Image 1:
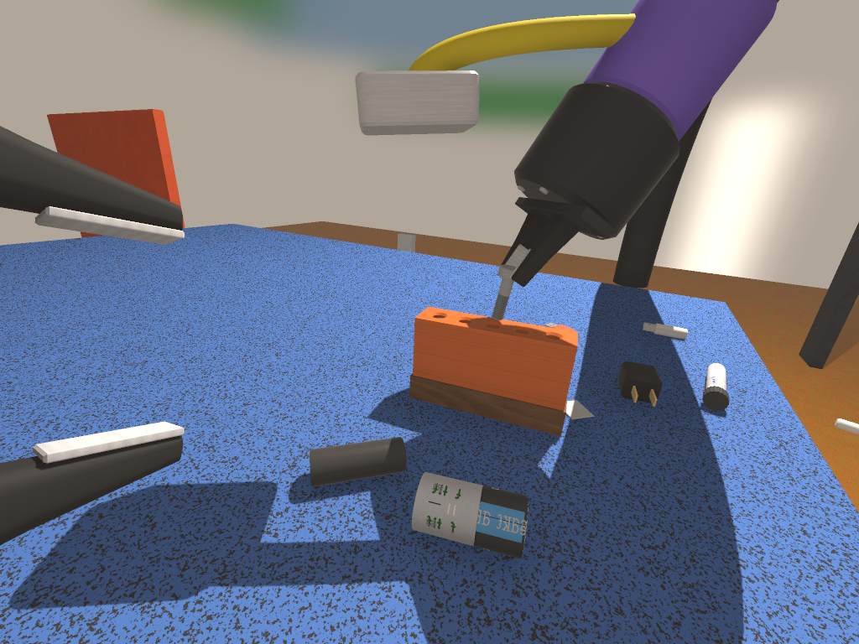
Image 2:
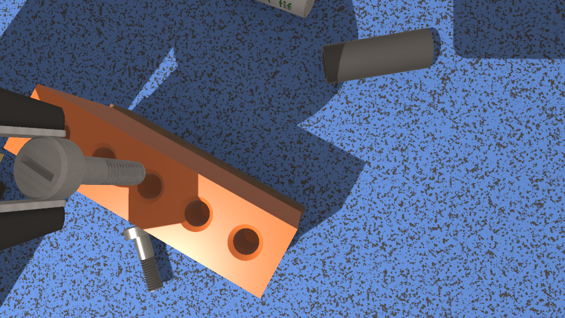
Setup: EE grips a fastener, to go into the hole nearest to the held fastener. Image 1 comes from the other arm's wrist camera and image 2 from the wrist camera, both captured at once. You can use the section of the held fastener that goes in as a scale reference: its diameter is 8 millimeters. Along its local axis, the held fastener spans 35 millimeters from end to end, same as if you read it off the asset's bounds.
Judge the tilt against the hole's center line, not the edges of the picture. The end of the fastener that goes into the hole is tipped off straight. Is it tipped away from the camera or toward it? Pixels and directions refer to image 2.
toward
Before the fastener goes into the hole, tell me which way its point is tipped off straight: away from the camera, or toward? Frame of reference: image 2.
Toward
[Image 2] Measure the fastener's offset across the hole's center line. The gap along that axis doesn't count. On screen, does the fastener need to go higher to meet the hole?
No
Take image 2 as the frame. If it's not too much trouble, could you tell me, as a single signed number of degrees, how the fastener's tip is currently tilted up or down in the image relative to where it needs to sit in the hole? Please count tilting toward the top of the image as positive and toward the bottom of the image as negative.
-3°
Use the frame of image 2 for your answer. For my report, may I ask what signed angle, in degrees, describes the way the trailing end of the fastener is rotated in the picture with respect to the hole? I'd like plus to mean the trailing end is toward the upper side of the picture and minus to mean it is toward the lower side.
+3°
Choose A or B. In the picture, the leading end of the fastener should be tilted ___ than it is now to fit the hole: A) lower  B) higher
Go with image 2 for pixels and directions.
B
